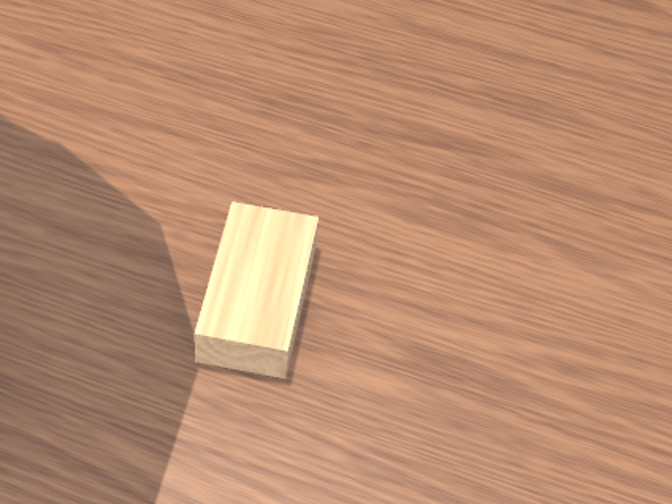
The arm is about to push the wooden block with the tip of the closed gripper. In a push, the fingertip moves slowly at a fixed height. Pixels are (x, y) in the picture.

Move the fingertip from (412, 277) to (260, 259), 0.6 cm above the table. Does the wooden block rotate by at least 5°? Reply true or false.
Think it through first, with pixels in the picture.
In the picture, it goes mostly left.
The center of mass is at (258, 288).
The push's line passes above the center of mass.
Pushing left, above the center of mass, turns it counterclockwise.
Answer: true
